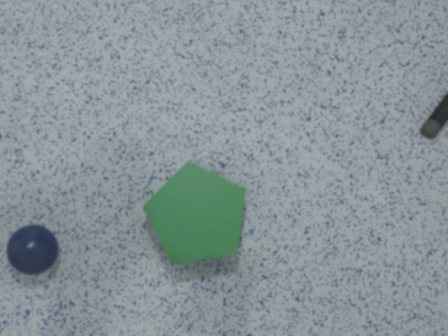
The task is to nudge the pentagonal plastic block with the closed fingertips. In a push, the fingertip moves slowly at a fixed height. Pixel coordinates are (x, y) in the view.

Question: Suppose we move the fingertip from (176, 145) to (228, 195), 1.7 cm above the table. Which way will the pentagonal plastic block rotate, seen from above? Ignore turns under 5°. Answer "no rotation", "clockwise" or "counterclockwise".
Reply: clockwise
